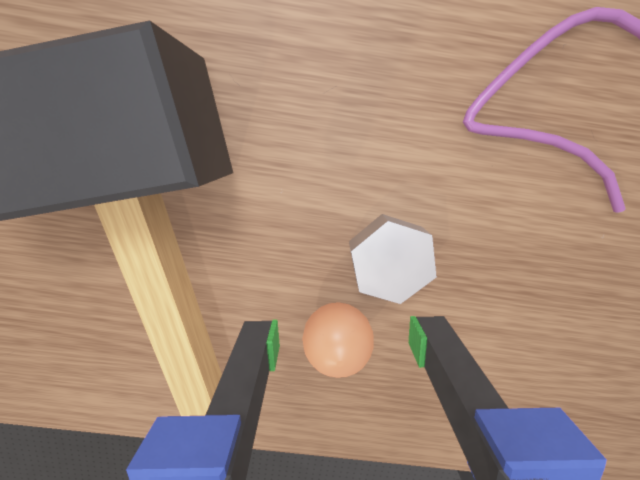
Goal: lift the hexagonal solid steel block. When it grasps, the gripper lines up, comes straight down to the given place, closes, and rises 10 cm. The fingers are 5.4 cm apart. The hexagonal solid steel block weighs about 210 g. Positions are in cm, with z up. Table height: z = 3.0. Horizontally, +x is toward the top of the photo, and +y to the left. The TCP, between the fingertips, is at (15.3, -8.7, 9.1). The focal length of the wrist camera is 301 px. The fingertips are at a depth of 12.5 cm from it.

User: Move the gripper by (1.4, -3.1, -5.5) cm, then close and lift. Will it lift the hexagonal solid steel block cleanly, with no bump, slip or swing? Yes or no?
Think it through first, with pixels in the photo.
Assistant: Open fingertips: (343, 253) and (438, 251)
Their height above the table: 0.5 cm
Way in: clear.
The fingers overlap it by 1.1 cm from their tips.
Width at the pads: 4.5 cm
Once gripped, the pads press on it about 5° from head-on.
Weight: about 210 g
Center of mass: (391, 258), 0.3 cm horizontally from the middle of where it's gripped
The pads can hold that.
Answer: Yes
